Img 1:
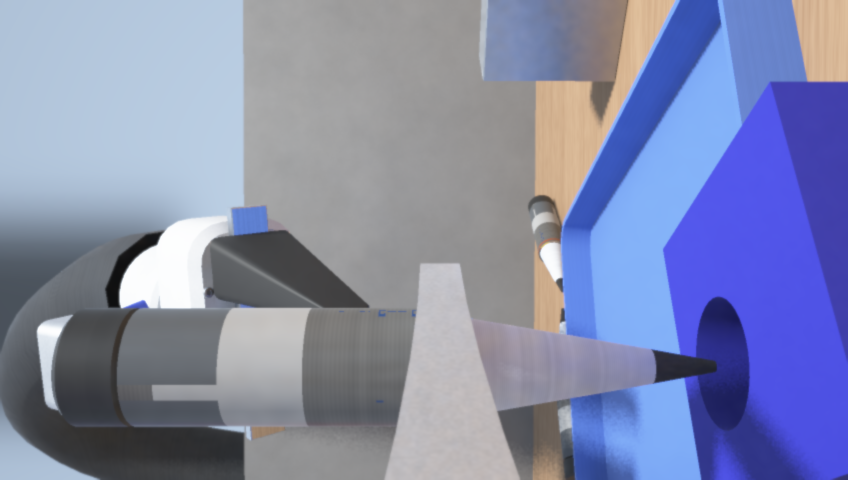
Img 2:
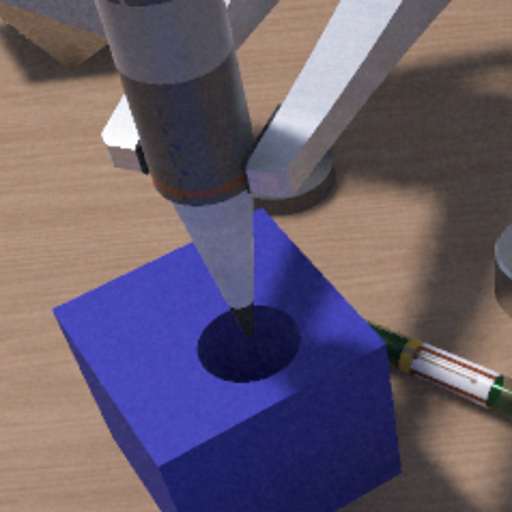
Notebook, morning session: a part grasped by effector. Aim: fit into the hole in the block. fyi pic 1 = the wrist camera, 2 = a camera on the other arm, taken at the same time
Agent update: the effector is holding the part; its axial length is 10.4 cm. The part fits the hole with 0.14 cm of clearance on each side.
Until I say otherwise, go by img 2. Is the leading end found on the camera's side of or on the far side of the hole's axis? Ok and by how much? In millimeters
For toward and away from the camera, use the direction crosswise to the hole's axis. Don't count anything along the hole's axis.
1.0 mm to the far side

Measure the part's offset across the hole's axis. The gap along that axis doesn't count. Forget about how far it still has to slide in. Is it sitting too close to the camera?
No

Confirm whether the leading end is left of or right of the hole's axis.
right

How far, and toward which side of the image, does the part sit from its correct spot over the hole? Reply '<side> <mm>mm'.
right 0.6mm
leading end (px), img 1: (714, 366)
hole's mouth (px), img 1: (720, 362)
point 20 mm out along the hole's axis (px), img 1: (598, 362)
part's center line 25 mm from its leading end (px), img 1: (561, 366)
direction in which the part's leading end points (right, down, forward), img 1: [1.00, 0.00, 0.00]
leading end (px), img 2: (249, 334)
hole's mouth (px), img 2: (248, 342)
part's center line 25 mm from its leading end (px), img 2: (225, 243)
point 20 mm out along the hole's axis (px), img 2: (229, 272)
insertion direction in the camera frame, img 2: [0.06, 0.57, 0.82]
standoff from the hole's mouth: 1.4 mm
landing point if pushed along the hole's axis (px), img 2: (250, 338)
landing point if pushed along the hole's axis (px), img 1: (723, 366)
